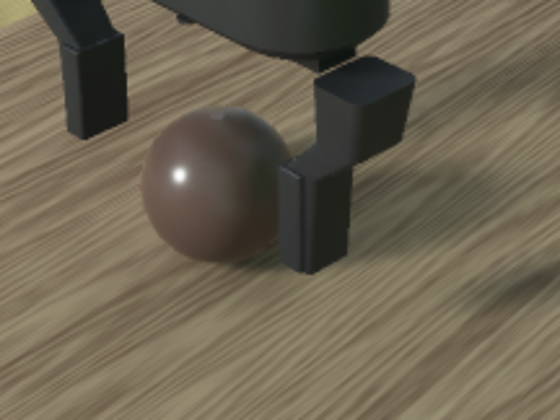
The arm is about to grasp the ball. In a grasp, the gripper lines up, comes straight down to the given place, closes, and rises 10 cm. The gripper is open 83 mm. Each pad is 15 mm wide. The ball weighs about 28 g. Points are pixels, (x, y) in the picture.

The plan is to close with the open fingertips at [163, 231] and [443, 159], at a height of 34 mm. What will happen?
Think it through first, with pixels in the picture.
Way in: clear.
Between the pads: nothing. They close 6 mm to the side of it.
Answer: The fingers miss it, and close on air.
